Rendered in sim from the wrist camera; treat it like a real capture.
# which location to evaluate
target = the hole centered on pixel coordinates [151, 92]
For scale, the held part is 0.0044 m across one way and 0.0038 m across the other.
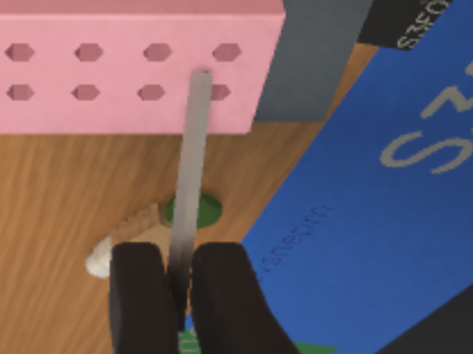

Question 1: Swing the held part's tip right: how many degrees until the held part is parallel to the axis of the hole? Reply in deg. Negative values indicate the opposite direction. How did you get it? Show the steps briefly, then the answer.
Tip at [201, 74]
30 mm back along its center line: [181, 248]
If it were straight, that would be at [228, 227]
The difference has a component of 48.8 px left
At about 6.47 px/mm, that's 48.8 / 6.47 = 7.5 mm
Its tail end leans asin(7.5 / 30) = 14° that way, so its tip points right
Answer: -14

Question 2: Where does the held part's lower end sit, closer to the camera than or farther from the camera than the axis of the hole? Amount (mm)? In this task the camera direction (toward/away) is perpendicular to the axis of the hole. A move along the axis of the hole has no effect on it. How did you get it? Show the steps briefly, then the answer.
Tip at [201, 74], hole at [151, 92]
Gap along the axis ≈ 0.8 mm
Pushed straight in, it lands at [201, 70]
Its miss has a component of 15.6 px closer to the camera
Scale that way ≈ 3.51 px/mm
Offset = 15.6 / 3.51 = 4.4 mm
Answer: 4.4 mm closer

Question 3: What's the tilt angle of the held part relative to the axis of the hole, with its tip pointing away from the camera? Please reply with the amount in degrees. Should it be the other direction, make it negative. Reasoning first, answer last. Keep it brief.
If it were straight, the held part would be seen about 51° from end-on
It's seen about 71° from end-on
Its tail end leans 71 - 51 = 20° farther from the camera, so its tip points closer to the camera
Answer: -20

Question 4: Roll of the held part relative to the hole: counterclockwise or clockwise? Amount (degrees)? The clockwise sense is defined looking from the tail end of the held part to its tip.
Hard to tell from this view: probably between 54° clockwise and 18° clockwise. A closer look or another angle would help.

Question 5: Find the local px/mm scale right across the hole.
5.6

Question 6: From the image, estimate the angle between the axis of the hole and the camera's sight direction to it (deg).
52
